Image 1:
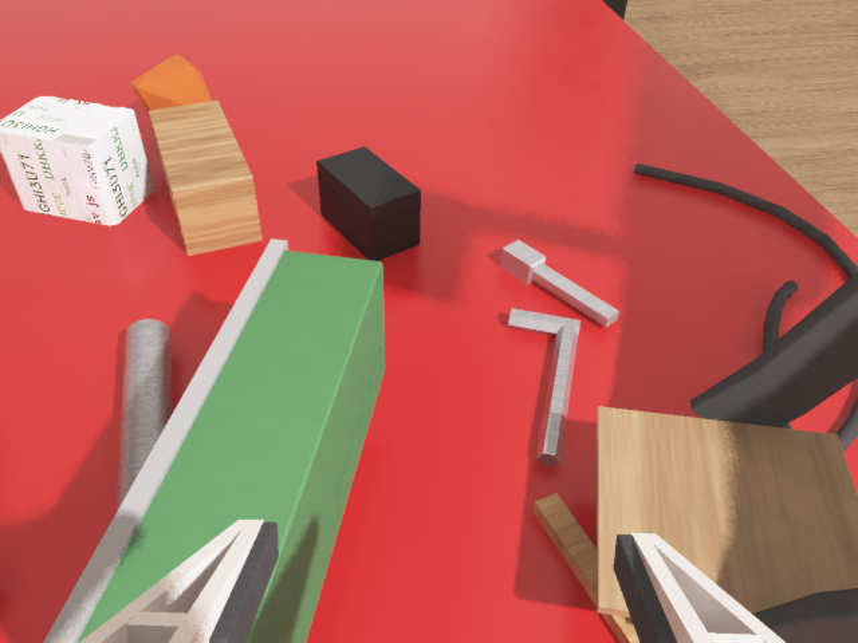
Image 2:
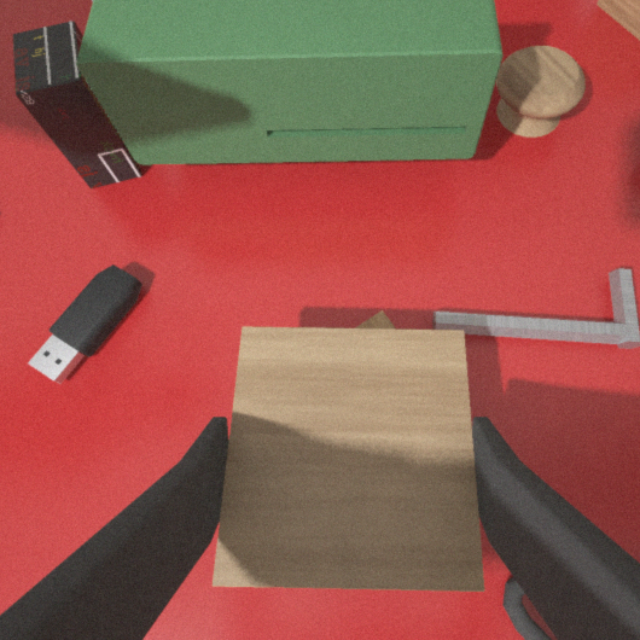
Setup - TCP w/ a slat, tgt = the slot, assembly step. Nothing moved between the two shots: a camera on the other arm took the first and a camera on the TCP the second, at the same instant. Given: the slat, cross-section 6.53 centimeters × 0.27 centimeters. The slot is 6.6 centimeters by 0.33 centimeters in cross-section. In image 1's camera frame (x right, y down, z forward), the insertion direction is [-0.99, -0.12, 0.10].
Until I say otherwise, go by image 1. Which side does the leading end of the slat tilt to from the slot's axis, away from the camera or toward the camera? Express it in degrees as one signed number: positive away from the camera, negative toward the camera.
3

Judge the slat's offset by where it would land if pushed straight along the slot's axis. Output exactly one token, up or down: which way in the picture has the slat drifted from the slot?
down

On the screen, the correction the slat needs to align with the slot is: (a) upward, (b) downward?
(a) upward

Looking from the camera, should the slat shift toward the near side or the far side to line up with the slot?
Near side

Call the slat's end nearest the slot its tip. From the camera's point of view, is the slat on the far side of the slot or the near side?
The far side

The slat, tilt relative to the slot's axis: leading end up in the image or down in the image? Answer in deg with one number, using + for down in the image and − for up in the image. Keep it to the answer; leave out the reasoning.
1
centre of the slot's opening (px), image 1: (356, 428)
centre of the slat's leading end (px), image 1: (597, 496)
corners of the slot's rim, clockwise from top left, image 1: (381, 343), (381, 351), (325, 536), (324, 528)
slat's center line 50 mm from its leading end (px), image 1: (793, 523)
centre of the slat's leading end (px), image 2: (352, 329)
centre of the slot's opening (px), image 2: (366, 131)
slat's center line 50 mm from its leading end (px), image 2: (349, 508)
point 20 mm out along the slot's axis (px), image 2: (366, 181)
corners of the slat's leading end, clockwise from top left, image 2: (242, 326), (463, 329), (461, 333), (244, 329)
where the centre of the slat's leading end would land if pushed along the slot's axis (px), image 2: (352, 148)
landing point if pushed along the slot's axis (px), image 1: (353, 460)
